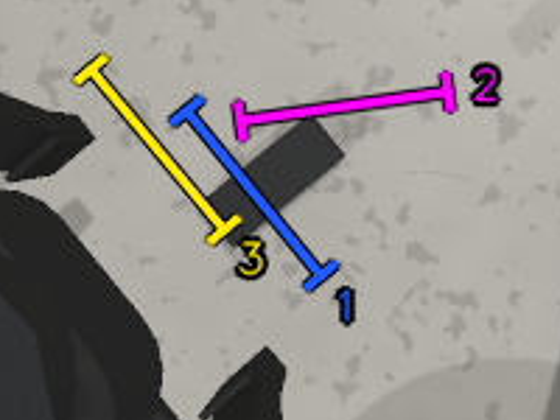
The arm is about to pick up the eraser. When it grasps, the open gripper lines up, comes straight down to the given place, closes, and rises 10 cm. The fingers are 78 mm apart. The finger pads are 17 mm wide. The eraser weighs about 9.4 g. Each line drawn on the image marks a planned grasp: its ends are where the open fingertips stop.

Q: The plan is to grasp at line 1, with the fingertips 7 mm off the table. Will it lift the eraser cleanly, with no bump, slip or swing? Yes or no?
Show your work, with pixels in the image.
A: Open fingertips: (186, 110) and (320, 275)
Way in: clear.
The fingers overlap it by 4 mm from their tips.
Width at the pads: 20 mm
Once gripped, the pads press on it head-on.
Weight: about 9.4 g
Center of mass: (273, 179), 8 mm horizontally from the middle of where it's gripped
The pads can hold that.
Answer: Yes
